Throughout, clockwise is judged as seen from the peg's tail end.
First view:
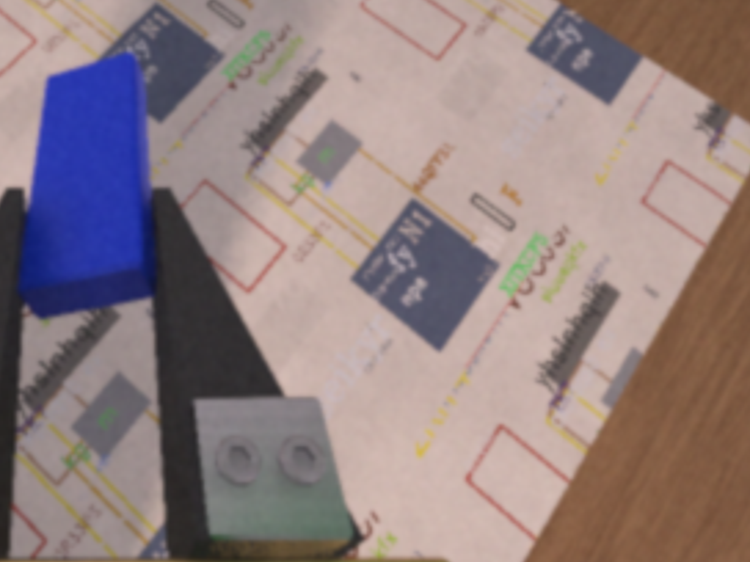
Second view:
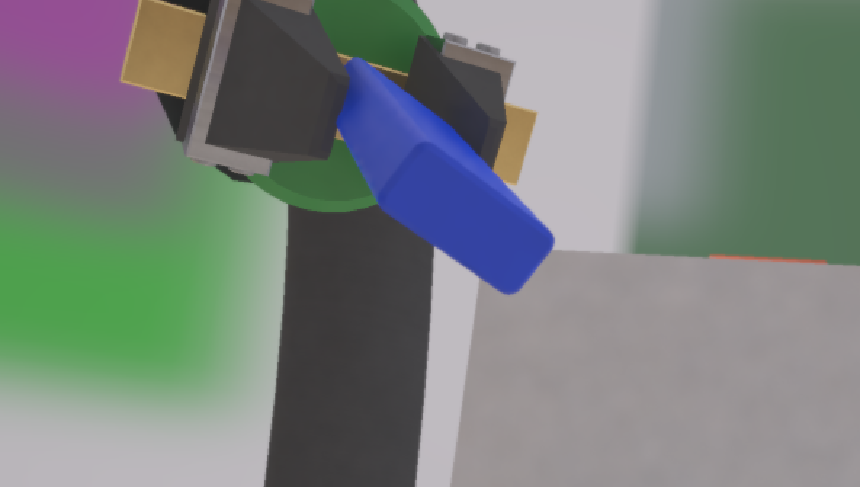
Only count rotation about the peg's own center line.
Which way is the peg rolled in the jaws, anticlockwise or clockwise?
anticlockwise
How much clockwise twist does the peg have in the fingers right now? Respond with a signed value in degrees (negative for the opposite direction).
-21
